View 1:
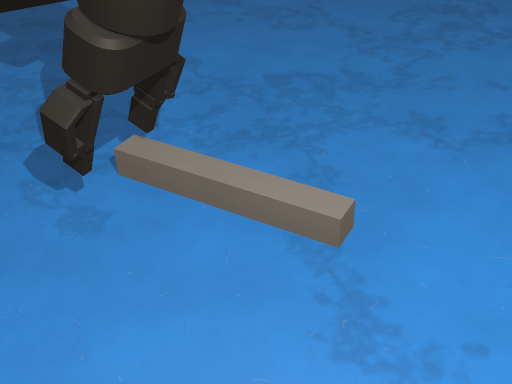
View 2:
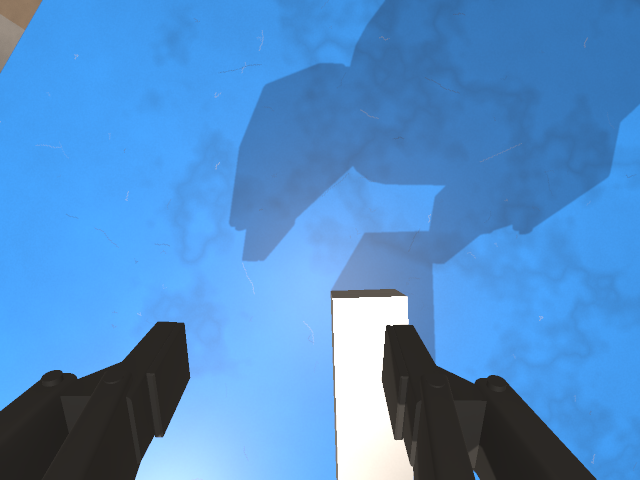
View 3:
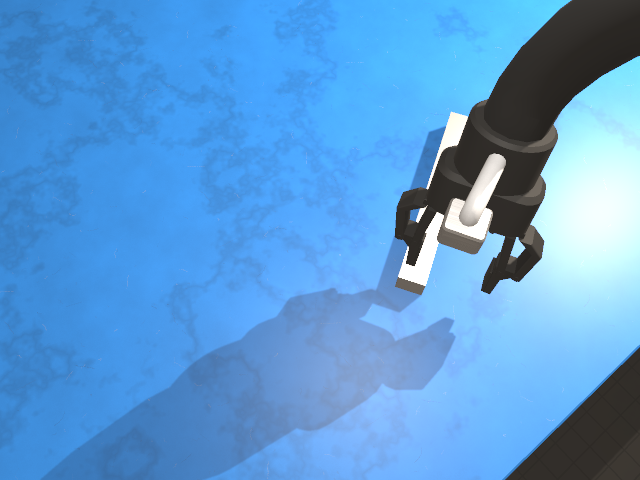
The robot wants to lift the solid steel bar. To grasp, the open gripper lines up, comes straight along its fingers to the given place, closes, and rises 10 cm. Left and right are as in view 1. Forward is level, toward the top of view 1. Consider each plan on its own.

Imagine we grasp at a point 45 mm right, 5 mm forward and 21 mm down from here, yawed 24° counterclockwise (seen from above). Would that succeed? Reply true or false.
false

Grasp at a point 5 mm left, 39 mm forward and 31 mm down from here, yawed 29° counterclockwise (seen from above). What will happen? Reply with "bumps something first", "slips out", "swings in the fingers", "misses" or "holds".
slips out

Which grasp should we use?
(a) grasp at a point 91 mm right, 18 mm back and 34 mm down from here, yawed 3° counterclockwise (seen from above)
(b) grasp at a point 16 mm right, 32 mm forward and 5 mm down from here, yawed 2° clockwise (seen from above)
(a)
